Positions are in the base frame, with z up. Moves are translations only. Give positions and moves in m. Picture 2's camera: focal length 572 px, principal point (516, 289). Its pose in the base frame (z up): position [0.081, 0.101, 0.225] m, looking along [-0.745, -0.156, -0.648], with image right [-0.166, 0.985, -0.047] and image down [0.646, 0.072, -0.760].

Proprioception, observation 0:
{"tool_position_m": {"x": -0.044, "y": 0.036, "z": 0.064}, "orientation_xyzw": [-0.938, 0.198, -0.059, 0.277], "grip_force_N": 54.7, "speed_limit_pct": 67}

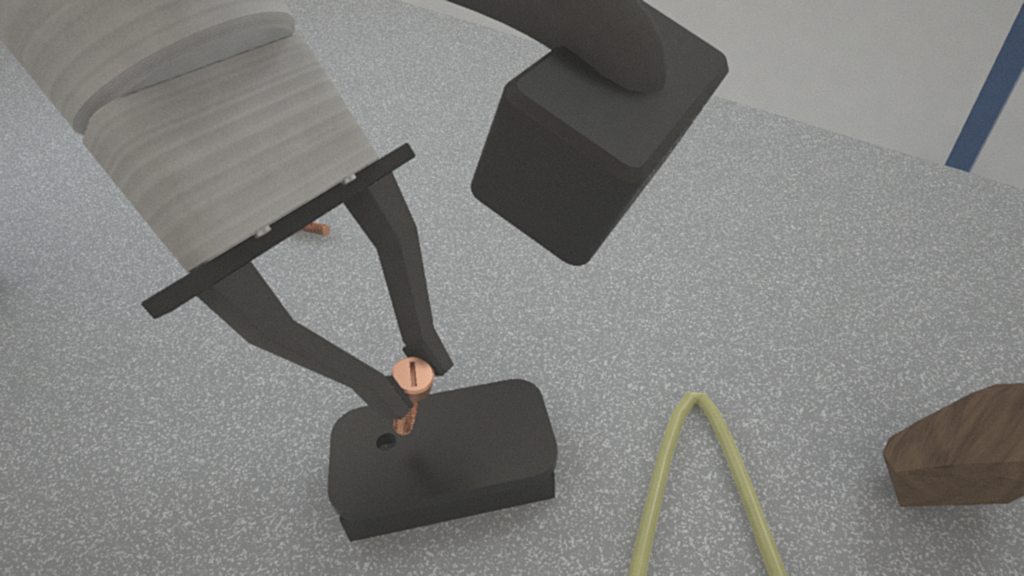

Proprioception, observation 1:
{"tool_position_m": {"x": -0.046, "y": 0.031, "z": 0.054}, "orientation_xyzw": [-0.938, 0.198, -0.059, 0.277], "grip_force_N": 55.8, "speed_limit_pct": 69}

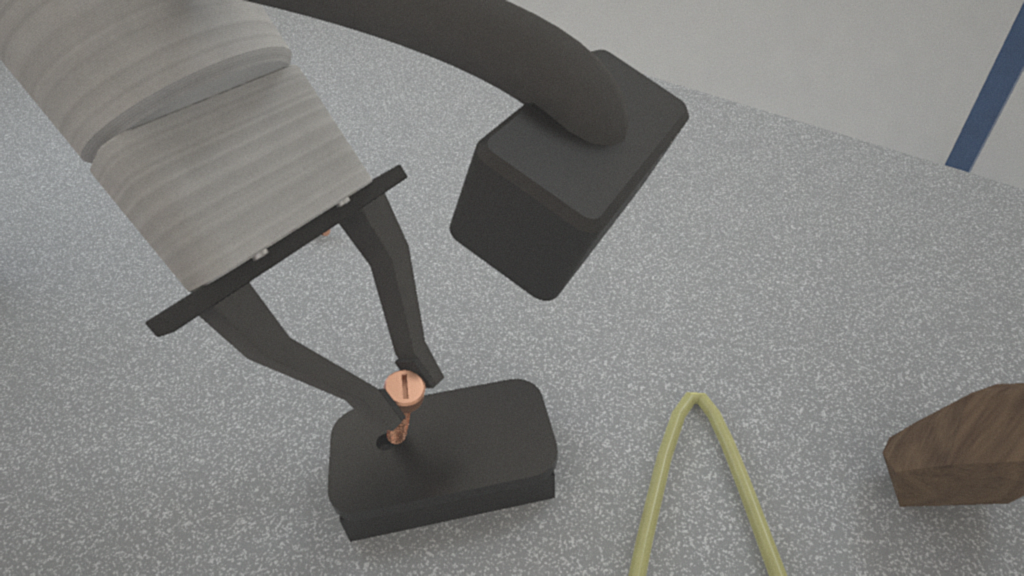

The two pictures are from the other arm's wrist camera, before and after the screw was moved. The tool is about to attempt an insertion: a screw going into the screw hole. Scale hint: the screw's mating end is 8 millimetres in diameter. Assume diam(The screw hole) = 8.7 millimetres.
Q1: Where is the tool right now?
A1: {"x": -0.046, "y": 0.031, "z": 0.054}

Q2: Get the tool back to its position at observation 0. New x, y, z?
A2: {"x": -0.044, "y": 0.036, "z": 0.064}

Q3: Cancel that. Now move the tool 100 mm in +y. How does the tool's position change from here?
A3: {"x": 0.000, "y": 0.100, "z": 0.000}

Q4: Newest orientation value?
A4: [-0.938, 0.198, -0.059, 0.277]

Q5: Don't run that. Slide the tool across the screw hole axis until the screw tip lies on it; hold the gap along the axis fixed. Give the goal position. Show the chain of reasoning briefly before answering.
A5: Now at {"x": -0.046, "y": 0.031, "z": 0.054}
Move by {"x": 0.003, "y": -0.004, "z": 0.000}
x: -0.046 + 0.003 = -0.043
y: 0.031 - 0.004 = 0.027
z: 0.054 + 0.000 = 0.054
=> {"x": -0.043, "y": 0.027, "z": 0.054}
